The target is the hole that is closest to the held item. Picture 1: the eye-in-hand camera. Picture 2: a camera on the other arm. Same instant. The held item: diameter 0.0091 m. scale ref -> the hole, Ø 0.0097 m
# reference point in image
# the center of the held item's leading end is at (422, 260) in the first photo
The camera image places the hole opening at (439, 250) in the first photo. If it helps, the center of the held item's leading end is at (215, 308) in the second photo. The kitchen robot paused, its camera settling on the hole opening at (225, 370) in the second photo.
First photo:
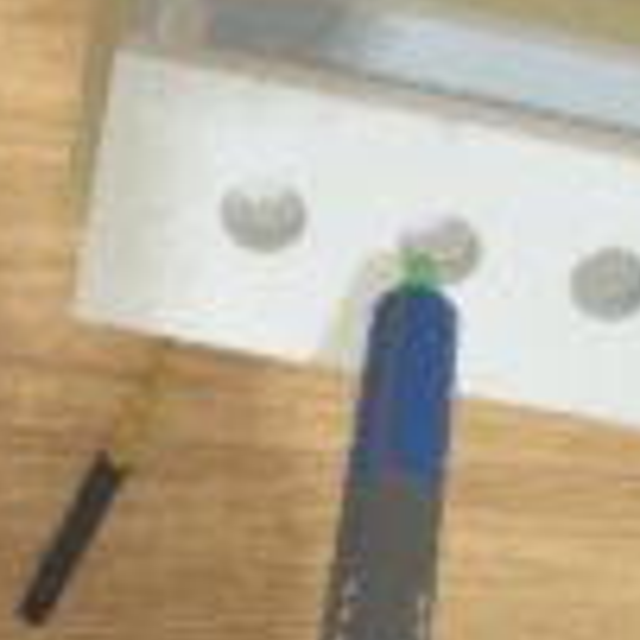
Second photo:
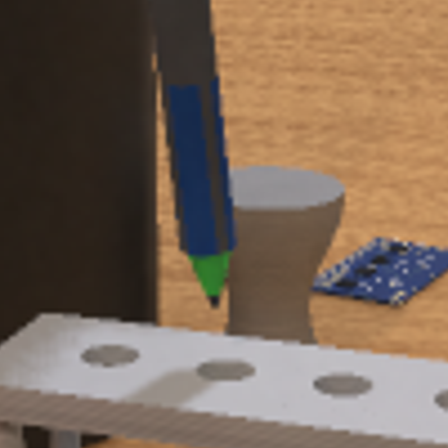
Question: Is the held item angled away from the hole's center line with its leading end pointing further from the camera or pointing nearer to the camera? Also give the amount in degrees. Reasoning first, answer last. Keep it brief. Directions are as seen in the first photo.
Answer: Leading end at (422, 260)
50 mm back along its center line: (380, 600)
If it were straight, that would be at (430, 563)
The difference has a component of 38.0 px further from the camera
At about 9.49 px/mm, that's 38.0 / 9.49 = 4.0 mm
Its tail end leans asin(4.0 / 50) = 5° that way, so its leading end points nearer to the camera
Final answer: 5° nearer
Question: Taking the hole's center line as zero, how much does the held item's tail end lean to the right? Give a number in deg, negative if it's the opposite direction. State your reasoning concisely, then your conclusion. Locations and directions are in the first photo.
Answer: Leading end at (422, 260)
50 mm back along its center line: (380, 600)
If it were straight, that would be at (430, 563)
The difference has a component of 52.4 px to the left
At about 12.16 px/mm, that's 52.4 / 12.16 = 4.3 mm
Its tail end leans asin(4.3 / 50) = 5° that way, so its leading end points to the right
Final answer: -5
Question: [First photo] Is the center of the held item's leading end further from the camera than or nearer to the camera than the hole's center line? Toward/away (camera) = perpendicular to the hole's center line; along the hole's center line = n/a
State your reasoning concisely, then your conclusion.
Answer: The first photo: leading end at (422, 260), hole at (439, 250)
The second photo: leading end at (215, 308), hole at (225, 370)
Let g be the gap along the axis, d the offset away from the first photo's camera, and s the offset to the right in the first photo
s ≈ -1.8 mm
In the first photo it looks 0.9 mm out along the axis: 0.49 g + 0.87 d + 0.01 s = 0.9
In the second photo it looks 10.0 mm out along the axis: 0.93 g - 0.36 d - 0.03 s = 10.0
Solving: g = 9.1 mm, d = -4.1 mm
Final answer: nearer
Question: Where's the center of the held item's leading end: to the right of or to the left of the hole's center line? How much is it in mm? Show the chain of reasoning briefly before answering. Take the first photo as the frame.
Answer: Leading end at (422, 260), hole at (439, 250)
Gap along the axis ≈ 9.1 mm
Pushed straight in, it lands at (421, 219)
Its miss has a component of 16.6 px to the left
Scale that way ≈ 9.05 px/mm
Offset = 16.6 / 9.05 = 1.8 mm
Final answer: 1.8 mm left
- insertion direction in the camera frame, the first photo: [-0.02, -0.50, 0.87]
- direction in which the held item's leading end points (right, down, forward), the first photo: [0.07, -0.56, 0.82]
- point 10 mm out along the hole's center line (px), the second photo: (224, 311)
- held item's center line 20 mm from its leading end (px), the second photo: (201, 191)
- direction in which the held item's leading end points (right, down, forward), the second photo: [0.04, 0.87, 0.49]
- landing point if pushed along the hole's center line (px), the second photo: (216, 361)
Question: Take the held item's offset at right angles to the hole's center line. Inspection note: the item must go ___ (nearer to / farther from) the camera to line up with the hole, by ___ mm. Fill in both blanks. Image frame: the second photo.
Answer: Nearer to, 4.2 mm
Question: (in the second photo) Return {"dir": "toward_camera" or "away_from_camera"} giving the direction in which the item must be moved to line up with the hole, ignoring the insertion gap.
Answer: {"dir": "toward_camera"}
